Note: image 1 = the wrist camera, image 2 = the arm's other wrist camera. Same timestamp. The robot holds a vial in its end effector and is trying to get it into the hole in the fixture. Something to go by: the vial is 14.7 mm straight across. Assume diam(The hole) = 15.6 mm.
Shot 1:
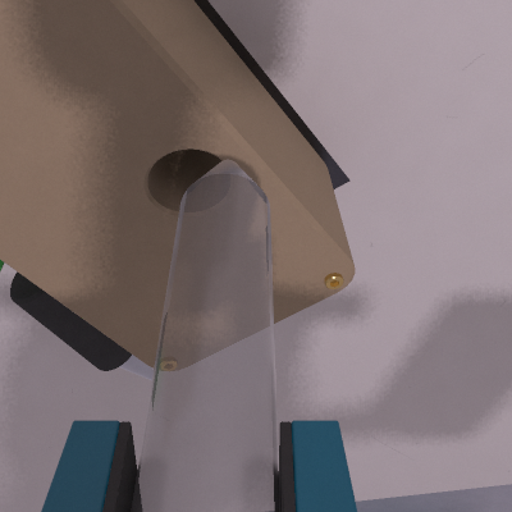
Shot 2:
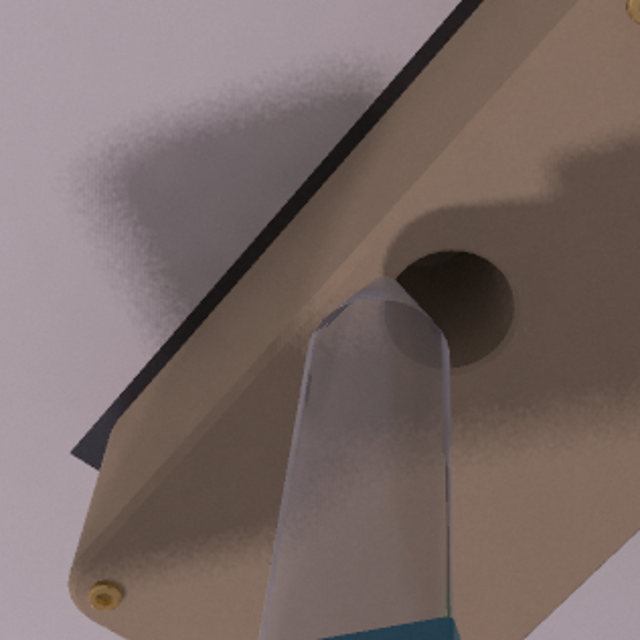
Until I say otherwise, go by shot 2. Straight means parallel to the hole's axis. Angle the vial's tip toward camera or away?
away

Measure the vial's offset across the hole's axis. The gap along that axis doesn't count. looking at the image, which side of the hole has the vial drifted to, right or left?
left

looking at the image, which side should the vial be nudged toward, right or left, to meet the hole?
right

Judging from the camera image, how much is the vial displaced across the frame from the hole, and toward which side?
6.9 mm toward the left

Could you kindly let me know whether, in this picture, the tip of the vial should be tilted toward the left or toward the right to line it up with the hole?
The tip should be tilted toward the left.

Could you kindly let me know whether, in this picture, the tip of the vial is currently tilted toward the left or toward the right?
The tip is tilted toward the right.

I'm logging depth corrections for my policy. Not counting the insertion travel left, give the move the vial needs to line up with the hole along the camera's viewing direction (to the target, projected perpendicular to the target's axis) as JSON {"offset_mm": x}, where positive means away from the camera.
{"offset_mm": 6.5}

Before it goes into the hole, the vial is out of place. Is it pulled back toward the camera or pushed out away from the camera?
Pulled back

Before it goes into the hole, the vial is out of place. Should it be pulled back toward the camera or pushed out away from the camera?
Pushed out
